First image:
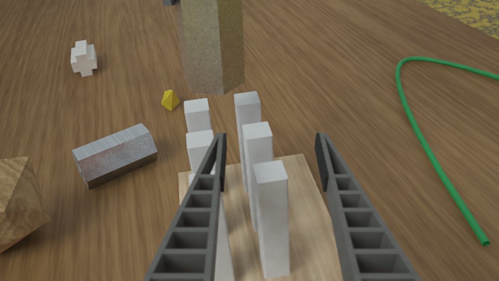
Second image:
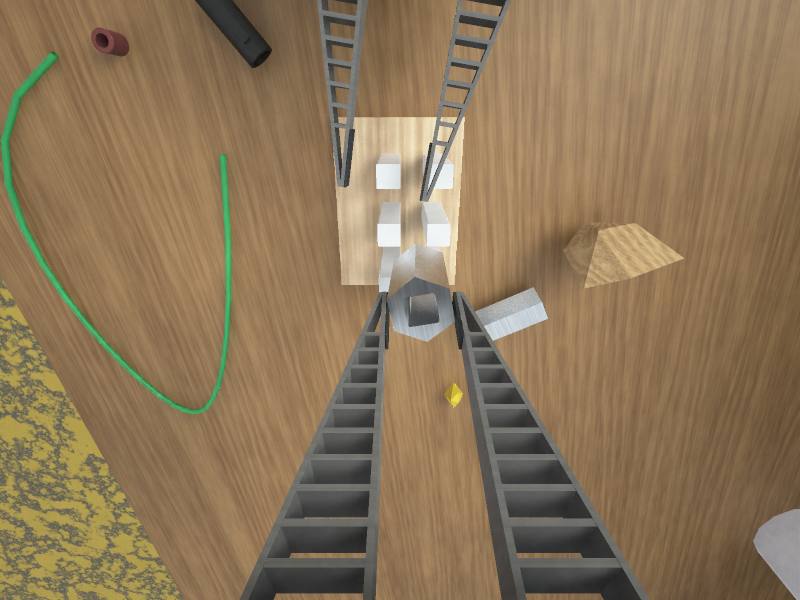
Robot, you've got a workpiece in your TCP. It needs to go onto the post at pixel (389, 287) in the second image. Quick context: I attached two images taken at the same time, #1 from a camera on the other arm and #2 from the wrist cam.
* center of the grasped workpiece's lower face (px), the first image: [214, 80]
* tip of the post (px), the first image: [246, 98]
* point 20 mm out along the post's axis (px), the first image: [243, 64]
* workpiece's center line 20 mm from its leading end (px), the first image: [210, 40]
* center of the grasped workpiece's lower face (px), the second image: [420, 270]
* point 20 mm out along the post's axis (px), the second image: [388, 301]
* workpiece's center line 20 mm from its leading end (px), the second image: [420, 284]
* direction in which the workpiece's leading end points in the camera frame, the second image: [0.04, -0.39, 0.92]
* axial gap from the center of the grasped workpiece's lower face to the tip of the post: 23 mm
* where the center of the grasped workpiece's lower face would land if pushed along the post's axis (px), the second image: [418, 256]
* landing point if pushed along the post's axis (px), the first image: [219, 121]
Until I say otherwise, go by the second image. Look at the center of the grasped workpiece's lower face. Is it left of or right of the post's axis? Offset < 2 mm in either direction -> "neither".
right
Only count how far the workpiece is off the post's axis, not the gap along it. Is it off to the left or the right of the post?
right
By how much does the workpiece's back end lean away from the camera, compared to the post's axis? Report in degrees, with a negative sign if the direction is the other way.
-1
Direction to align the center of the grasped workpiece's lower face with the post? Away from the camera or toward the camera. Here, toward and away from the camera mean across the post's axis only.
away
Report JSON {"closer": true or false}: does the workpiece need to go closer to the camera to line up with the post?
{"closer": false}
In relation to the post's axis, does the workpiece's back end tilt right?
no
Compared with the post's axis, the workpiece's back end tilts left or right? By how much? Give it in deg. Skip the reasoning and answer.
2° left
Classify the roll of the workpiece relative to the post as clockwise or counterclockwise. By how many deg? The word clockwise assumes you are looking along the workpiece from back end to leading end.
11° counterclockwise
